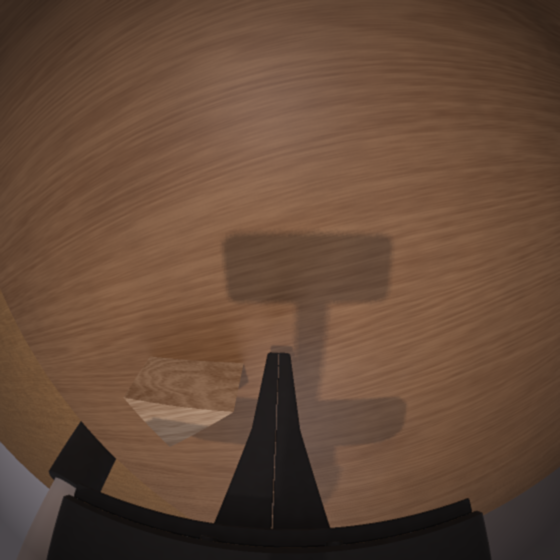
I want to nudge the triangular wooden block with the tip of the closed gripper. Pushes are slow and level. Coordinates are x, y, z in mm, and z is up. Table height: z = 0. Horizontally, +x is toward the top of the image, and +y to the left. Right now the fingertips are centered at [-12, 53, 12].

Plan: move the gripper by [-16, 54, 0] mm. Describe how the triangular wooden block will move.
It slides along with almost no turn.
